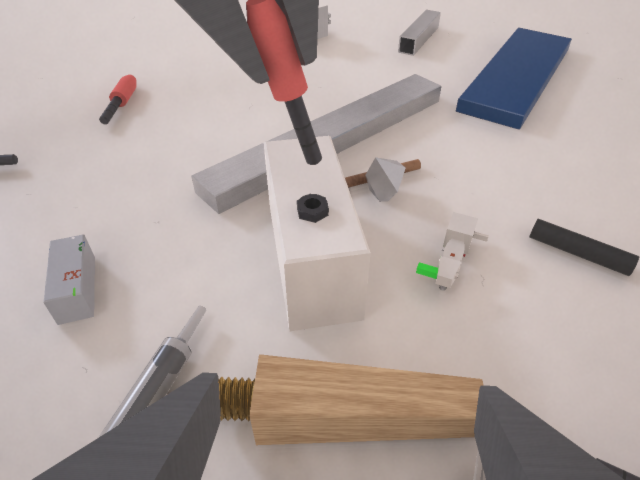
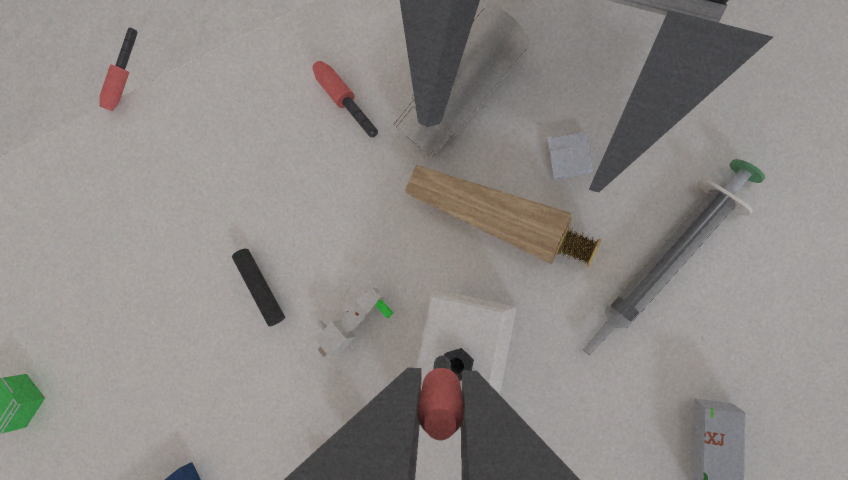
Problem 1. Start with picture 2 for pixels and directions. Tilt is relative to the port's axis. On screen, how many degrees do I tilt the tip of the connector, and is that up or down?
5°, down
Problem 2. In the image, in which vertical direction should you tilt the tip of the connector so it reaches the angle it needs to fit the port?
Down
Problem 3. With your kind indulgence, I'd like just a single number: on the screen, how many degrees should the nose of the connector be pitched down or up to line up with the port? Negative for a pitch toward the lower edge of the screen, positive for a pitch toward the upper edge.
-5°
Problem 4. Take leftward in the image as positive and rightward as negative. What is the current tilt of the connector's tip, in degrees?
14°
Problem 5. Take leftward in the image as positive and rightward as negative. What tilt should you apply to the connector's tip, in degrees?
-14°
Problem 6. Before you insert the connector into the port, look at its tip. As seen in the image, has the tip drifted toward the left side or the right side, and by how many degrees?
The left side, 14 degrees
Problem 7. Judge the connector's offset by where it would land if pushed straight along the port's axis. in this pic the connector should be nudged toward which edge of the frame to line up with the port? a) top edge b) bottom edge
b
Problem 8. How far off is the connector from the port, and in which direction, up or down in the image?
5 mm up
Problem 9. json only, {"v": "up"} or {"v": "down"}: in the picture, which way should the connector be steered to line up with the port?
{"v": "down"}
